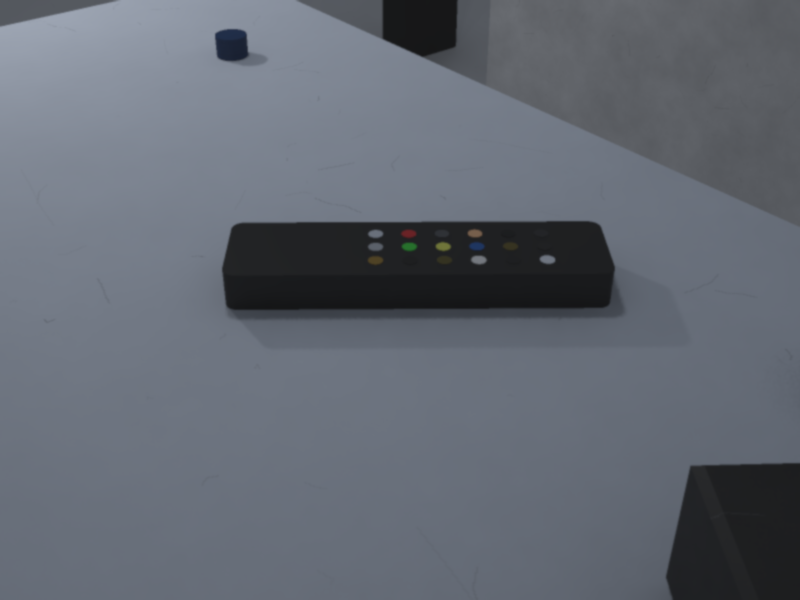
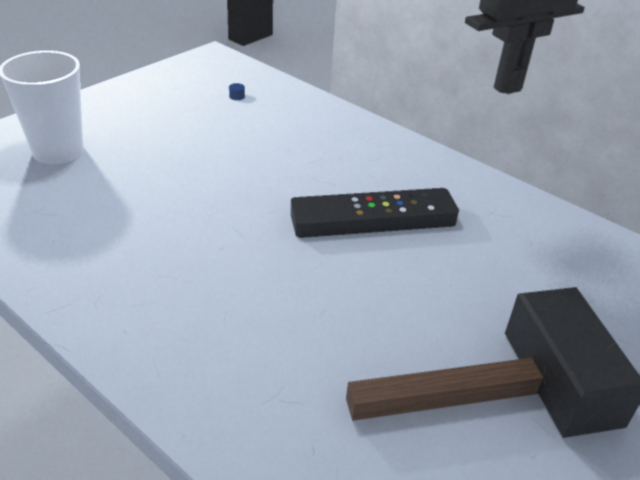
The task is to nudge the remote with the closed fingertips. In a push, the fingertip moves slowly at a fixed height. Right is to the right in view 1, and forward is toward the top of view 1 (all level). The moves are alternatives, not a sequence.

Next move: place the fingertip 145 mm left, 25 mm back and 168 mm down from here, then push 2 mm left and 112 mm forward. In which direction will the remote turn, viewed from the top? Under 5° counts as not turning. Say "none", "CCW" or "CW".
CW

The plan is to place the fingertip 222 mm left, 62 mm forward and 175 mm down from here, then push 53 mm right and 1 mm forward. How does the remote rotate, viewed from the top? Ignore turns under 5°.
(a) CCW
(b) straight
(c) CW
b

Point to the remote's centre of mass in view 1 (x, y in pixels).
(417, 264)
